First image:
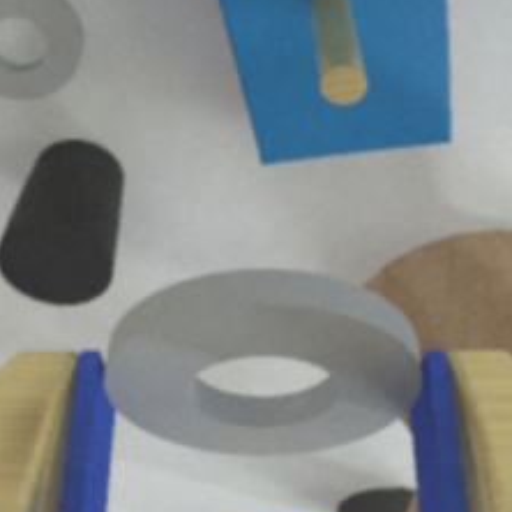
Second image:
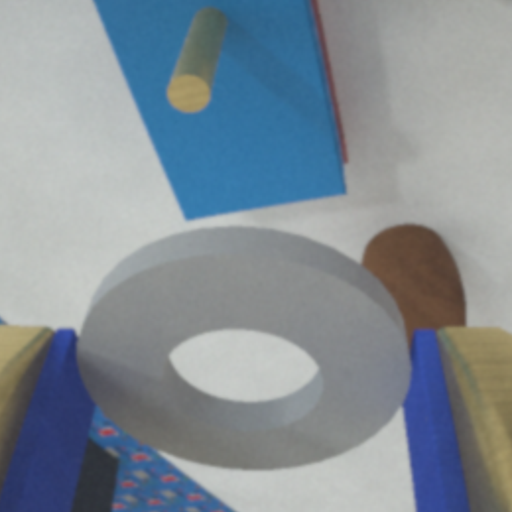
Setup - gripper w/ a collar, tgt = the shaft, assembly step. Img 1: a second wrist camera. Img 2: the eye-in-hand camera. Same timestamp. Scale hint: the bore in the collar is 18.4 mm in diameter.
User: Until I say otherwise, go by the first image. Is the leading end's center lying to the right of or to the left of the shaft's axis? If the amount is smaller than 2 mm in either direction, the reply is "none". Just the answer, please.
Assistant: left
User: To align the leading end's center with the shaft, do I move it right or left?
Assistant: right
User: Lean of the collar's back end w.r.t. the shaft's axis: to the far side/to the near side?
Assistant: far side
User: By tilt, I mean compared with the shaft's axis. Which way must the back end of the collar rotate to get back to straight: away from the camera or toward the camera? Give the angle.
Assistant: Toward the camera, 6°
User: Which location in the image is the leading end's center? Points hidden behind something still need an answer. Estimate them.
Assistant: [263, 361]
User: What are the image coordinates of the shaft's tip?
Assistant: [343, 85]
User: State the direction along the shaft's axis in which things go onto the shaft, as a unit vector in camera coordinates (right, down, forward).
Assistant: [0.01, -0.83, 0.56]
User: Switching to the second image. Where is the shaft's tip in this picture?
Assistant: [188, 94]
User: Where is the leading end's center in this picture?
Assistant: [244, 355]
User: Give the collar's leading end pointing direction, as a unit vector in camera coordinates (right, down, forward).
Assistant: [0.00, -0.68, 0.73]
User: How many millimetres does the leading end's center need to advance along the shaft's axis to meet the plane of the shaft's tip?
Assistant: 63.3 mm
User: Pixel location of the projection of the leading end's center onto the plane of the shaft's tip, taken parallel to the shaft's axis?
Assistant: [262, 90]
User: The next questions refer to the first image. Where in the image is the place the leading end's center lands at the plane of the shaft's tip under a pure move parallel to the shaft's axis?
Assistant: [264, 84]
